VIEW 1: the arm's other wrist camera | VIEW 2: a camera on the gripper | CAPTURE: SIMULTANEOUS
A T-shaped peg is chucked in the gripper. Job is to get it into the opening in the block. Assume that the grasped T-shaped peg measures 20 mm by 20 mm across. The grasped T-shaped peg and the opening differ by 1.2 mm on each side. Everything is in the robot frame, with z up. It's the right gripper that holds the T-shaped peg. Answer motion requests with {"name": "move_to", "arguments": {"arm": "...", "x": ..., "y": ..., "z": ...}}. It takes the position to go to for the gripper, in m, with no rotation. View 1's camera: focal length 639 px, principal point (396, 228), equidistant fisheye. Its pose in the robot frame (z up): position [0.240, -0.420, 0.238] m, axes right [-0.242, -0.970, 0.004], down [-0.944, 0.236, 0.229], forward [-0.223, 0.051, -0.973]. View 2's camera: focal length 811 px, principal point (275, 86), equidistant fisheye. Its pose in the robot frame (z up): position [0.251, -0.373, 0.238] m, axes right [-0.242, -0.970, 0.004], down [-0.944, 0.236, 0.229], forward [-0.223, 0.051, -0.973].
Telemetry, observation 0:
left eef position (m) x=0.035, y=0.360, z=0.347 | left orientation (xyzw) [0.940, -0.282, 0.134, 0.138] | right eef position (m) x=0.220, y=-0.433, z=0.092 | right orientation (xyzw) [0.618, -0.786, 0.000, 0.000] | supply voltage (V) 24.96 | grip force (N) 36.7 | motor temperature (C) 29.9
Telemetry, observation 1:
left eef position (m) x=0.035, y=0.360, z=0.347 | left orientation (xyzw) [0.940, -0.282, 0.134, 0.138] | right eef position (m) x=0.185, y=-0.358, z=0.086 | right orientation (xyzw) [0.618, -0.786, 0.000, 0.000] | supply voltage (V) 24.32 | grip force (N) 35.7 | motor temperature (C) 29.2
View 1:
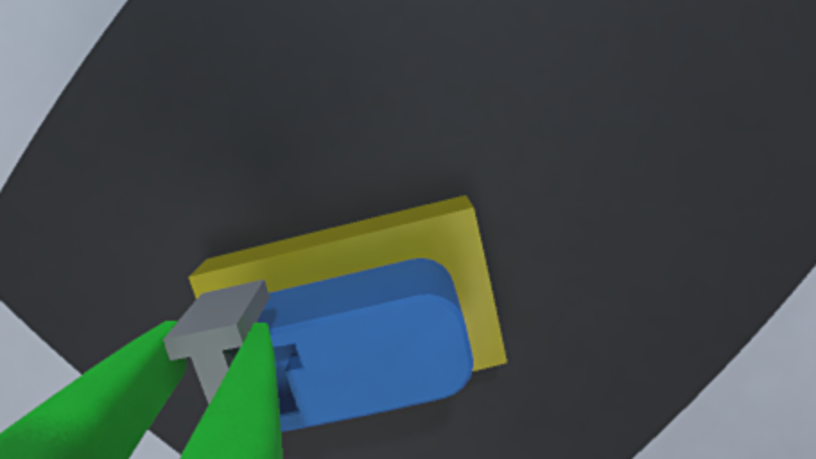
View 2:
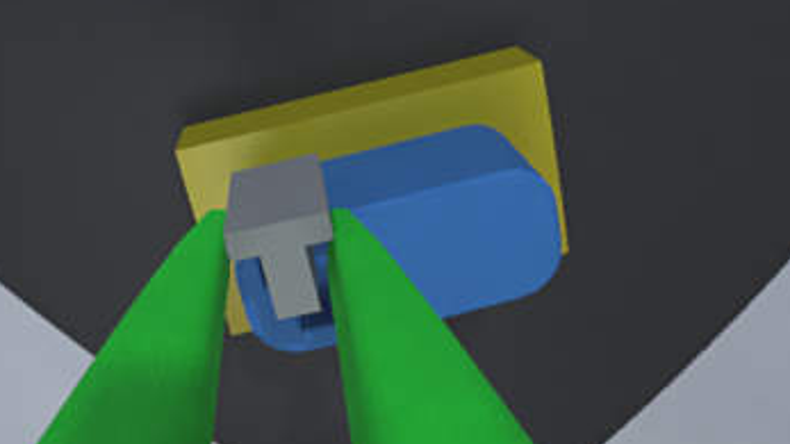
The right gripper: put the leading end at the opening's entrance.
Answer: {"name": "move_to", "arguments": {"arm": "right", "x": 0.162, "y": -0.359, "z": 0.086}}
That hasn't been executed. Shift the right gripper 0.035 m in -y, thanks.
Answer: {"name": "move_to", "arguments": {"arm": "right", "x": 0.185, "y": -0.393, "z": 0.086}}
